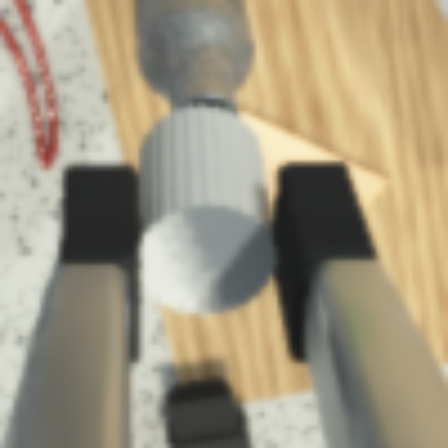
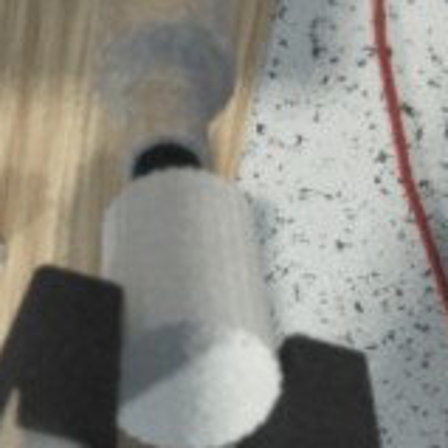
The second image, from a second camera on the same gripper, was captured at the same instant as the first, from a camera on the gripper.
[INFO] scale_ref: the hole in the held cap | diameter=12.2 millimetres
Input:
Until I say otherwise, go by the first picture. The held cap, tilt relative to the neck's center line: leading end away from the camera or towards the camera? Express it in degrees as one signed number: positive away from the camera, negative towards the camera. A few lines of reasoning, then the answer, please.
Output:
If it were straight, the held cap would be seen about 33° from end-on
It's seen about 32° from end-on
Its tail end leans 33 - 32 = 1° towards the camera, so its leading end points away from the camera
So: +1
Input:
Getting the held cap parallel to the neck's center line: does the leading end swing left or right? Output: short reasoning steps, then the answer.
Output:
Leading end at [200, 158]
20 mm back along its center line: [205, 242]
If it were straight, that would be at [211, 243]
The difference has a component of 5.6 px left
At about 7.95 px/mm, that's 5.6 / 7.95 = 0.7 mm
Its tail end leans asin(0.7 / 20) = 2° that way, so its leading end points right
So: left
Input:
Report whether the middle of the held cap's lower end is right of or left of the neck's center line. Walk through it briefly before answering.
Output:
Leading end at [200, 158], neck at [206, 124]
Gap along the axis ≈ 9.9 mm
Pushed straight on, it lands at [196, 122]
Its miss has a component of 9.3 px left
Scale that way ≈ 6.85 px/mm
Offset = 9.3 / 6.85 = 1.4 mm
So: left
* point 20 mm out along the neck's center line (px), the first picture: [216, 201]
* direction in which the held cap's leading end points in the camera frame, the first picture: [-0.02, -0.36, 0.93]
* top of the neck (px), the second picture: [167, 171]
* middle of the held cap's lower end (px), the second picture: [179, 230]
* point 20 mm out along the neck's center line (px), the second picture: [169, 283]
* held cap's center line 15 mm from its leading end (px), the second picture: [186, 323]
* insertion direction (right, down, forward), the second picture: [-0.03, -0.46, 0.89]
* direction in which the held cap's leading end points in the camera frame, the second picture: [-0.06, -0.47, 0.88]
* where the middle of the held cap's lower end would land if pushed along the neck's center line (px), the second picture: [177, 177]
